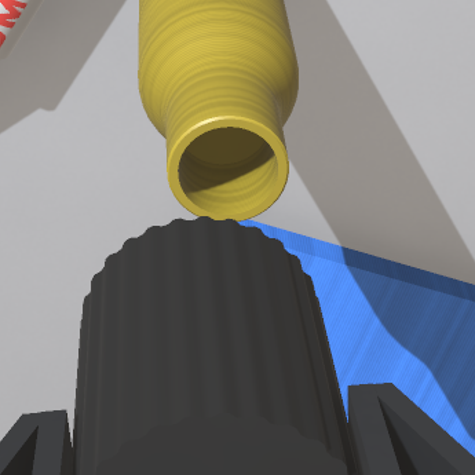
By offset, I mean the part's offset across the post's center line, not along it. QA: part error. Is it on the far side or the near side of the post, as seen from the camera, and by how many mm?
Near side, 5 mm

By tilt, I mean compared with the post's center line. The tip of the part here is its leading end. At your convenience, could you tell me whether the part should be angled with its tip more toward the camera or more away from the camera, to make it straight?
Toward

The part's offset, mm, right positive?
-3 mm

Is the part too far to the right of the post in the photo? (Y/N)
N
